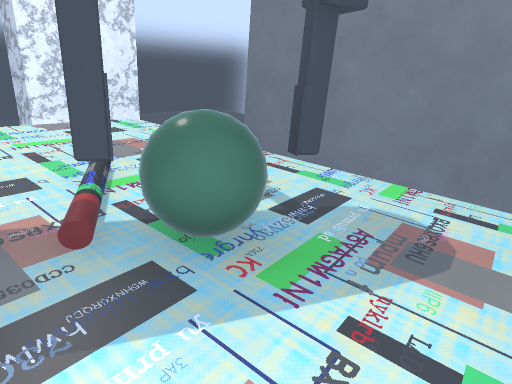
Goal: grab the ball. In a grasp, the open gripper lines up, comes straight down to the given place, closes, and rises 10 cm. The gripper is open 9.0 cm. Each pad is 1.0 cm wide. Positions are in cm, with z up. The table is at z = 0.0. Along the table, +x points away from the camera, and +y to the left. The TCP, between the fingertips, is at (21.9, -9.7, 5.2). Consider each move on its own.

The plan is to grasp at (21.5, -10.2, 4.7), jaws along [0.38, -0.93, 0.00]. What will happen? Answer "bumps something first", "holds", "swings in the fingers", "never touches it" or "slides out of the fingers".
slides out of the fingers

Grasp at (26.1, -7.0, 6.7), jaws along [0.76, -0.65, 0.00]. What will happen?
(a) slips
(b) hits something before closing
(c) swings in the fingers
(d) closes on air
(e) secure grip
d

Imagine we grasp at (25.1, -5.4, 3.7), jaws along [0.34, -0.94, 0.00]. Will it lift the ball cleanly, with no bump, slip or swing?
No

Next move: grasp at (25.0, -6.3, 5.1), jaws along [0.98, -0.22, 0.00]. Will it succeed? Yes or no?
No

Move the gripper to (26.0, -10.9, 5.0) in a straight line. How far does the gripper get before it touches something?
About 2.5 cm

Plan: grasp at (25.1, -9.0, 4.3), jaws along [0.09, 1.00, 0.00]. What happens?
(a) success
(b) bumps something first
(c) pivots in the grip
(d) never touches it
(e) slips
a

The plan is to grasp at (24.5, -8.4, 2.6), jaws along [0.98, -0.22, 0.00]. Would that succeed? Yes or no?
Yes

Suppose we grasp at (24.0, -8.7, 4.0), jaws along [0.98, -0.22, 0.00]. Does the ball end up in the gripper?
Yes

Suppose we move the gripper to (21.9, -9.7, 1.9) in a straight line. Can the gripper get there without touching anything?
Yes.

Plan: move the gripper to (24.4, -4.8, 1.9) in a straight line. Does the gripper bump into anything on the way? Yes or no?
Yes
